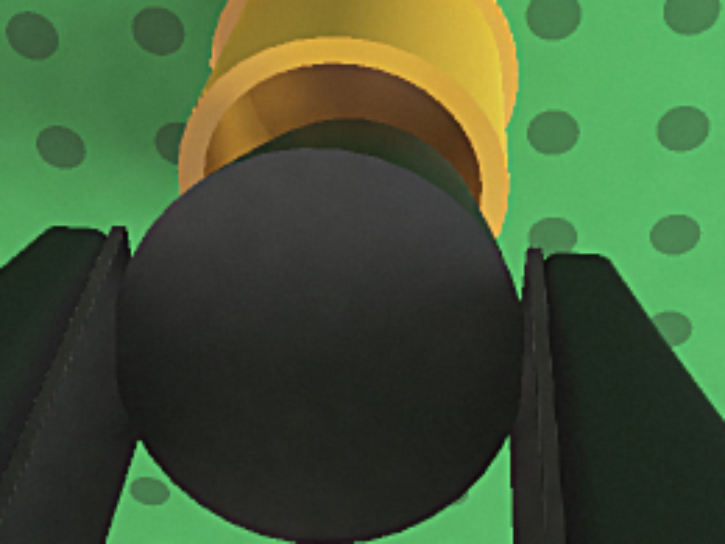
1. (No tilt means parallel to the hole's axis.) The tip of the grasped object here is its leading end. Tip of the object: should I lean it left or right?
Left.
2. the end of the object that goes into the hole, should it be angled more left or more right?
left
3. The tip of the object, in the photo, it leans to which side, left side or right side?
right
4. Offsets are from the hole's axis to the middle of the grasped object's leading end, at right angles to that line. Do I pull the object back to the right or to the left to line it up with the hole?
left
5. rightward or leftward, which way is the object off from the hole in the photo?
rightward
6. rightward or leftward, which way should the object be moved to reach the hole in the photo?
leftward
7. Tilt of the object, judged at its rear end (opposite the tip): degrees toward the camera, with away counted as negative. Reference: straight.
19°
